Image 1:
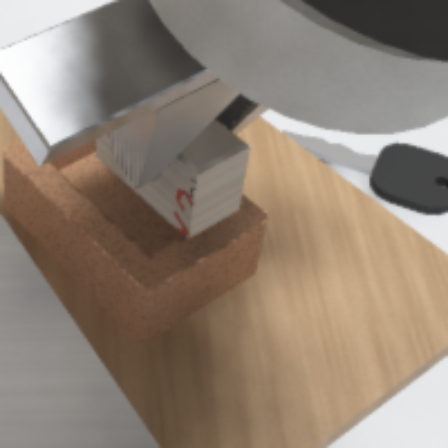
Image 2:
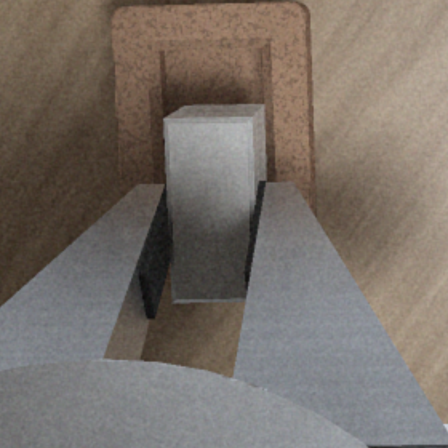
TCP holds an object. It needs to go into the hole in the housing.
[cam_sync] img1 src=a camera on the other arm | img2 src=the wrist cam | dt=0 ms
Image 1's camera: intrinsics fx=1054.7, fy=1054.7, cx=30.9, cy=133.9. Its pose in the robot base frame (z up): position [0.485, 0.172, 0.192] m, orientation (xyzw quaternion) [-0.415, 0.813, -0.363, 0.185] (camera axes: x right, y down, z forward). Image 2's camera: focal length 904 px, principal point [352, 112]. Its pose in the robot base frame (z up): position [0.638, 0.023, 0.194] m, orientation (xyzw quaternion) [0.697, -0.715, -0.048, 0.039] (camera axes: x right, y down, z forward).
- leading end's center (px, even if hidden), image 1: [164, 185]
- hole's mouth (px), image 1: [131, 182]
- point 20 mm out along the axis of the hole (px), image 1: [137, 116]
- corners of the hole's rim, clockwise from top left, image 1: [49, 155], [113, 123], [218, 210], [151, 249]
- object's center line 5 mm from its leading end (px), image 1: [166, 169]
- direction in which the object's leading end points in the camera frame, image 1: [0.00, 0.74, 0.67]
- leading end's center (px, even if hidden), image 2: [228, 187]
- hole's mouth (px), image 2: [213, 145]
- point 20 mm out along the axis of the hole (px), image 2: [193, 163]
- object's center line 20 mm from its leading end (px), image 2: [211, 211]
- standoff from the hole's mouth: 3.4 mm
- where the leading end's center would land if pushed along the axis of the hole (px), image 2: [231, 183]
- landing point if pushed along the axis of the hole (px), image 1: [163, 195]
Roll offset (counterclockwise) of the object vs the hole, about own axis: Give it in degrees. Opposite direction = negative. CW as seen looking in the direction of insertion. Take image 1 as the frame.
-0.4
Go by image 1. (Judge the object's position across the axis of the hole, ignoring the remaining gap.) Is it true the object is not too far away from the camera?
Yes
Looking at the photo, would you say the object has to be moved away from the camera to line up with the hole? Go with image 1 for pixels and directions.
Yes
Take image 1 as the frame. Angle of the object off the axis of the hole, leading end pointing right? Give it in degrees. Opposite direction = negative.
0.0
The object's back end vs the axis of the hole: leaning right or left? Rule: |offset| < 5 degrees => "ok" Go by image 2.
ok
